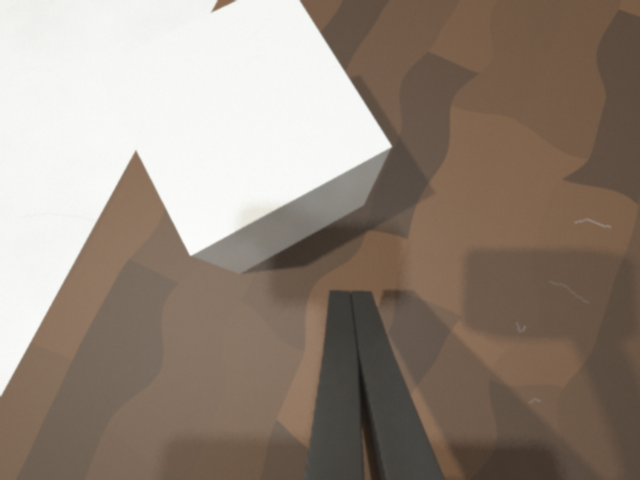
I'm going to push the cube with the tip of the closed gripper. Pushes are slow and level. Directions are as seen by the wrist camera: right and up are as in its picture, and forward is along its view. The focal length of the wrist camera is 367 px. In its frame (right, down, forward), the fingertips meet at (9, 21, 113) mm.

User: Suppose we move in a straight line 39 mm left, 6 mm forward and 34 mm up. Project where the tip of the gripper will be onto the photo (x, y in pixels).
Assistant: (225, 197)

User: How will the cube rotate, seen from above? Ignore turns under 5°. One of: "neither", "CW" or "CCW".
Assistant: CW

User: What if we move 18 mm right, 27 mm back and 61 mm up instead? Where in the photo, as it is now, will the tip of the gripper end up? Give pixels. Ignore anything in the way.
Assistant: (437, 67)

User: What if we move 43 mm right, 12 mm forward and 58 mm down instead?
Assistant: (473, 471)

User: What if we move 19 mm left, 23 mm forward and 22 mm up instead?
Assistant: (292, 237)

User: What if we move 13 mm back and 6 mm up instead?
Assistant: (353, 292)

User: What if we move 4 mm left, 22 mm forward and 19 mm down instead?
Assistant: (333, 349)

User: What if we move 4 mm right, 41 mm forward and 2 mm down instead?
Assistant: (350, 294)
